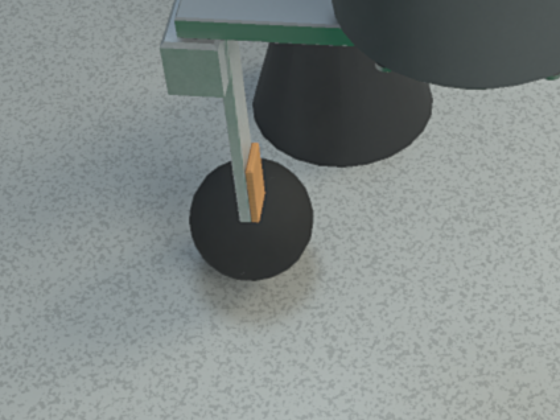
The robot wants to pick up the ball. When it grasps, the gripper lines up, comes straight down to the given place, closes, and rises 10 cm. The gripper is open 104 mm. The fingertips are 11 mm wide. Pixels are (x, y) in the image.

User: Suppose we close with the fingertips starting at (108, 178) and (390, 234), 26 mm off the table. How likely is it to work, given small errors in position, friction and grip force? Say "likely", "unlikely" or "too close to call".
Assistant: likely
